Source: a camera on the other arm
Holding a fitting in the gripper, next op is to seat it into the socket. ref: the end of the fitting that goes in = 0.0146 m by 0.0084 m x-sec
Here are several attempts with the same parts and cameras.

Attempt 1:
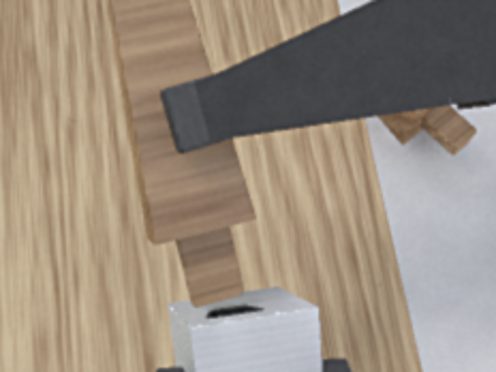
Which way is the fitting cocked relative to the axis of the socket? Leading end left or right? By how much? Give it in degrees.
right, 7°
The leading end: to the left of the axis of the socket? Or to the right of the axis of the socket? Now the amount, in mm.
left, 3.9 mm
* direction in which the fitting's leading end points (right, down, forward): [0.22, 0.92, 0.32]
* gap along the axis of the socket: 3.7 mm

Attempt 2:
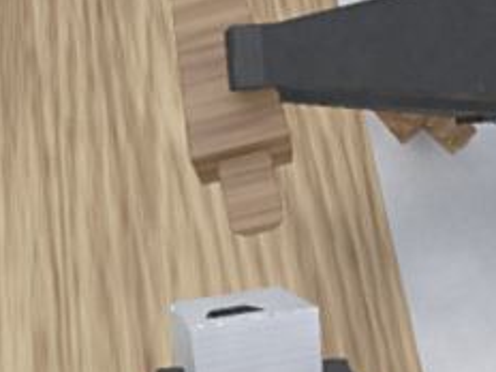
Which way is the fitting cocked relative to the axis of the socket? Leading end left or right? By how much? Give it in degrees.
right, 7°
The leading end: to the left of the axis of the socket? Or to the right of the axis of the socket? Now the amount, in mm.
right, 9.2 mm
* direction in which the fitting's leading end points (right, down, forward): [0.21, 0.97, -0.09]
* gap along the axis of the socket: 20.6 mm

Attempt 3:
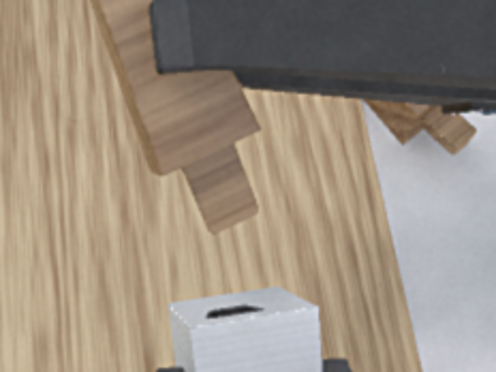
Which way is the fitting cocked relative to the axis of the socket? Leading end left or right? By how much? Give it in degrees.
right, 17°
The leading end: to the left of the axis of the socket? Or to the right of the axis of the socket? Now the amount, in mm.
right, 2.4 mm
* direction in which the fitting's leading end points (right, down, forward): [0.38, 0.83, 0.40]
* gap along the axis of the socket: 23.4 mm

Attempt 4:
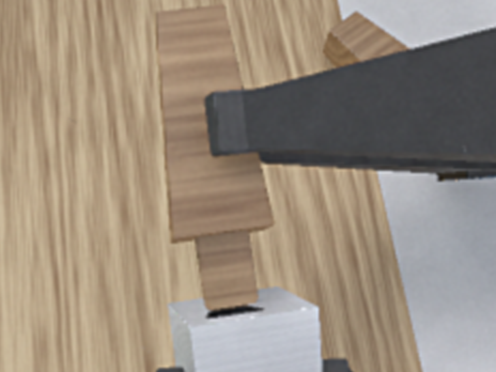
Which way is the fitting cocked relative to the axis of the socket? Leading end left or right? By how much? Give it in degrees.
right, 3°
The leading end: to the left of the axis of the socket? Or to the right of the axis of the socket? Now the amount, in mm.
left, 0.2 mm
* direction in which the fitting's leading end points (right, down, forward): [0.15, 0.98, 0.13]
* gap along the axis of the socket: 1.4 mm

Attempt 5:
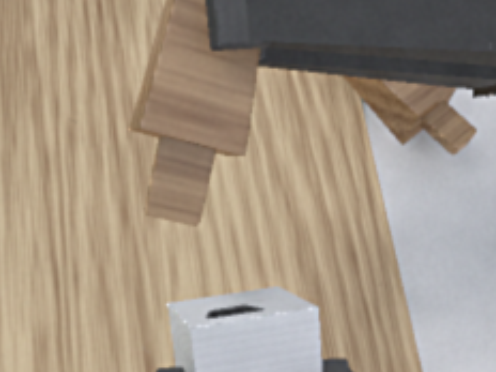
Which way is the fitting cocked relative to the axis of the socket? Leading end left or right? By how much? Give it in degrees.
left, 19°
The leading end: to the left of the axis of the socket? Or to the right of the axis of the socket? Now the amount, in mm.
left, 13.7 mm
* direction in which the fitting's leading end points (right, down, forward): [-0.23, 0.94, 0.24]
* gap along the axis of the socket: 26.0 mm

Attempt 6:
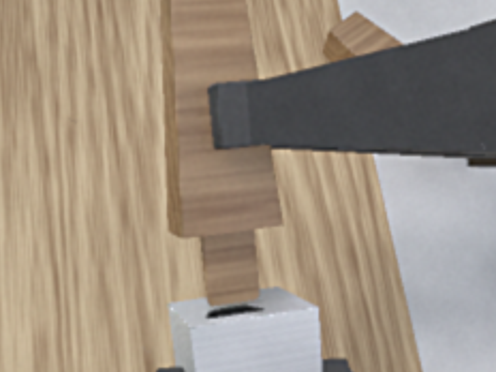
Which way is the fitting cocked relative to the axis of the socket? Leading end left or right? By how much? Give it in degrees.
0°
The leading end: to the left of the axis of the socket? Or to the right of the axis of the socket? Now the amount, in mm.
0.0 mm
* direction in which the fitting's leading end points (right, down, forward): [0.10, 0.95, 0.31]
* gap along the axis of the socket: 3.0 mm

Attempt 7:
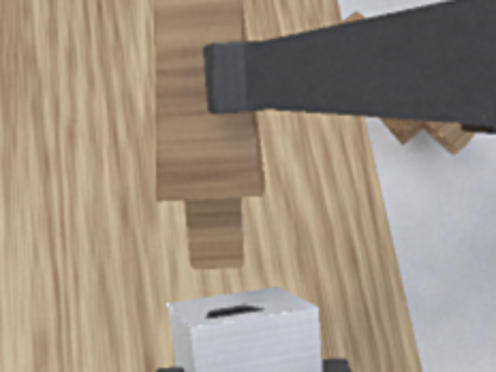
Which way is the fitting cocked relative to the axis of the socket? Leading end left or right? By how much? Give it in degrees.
left, 2°
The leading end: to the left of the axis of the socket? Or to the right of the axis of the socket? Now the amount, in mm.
left, 2.3 mm
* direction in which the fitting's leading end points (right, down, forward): [0.06, 0.92, 0.39]
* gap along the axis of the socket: 12.3 mm

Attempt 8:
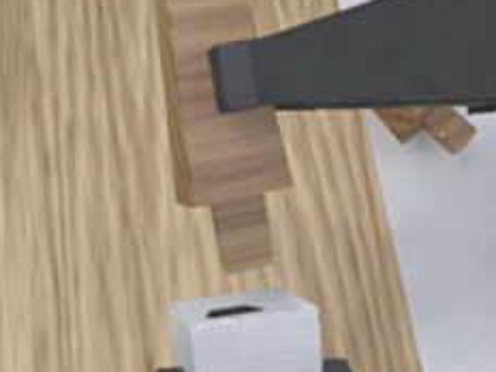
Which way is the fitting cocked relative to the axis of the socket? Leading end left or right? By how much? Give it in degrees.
right, 5°
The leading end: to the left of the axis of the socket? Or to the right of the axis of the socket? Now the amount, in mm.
right, 4.7 mm
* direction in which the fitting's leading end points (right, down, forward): [0.18, 0.92, 0.34]
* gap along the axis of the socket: 11.2 mm
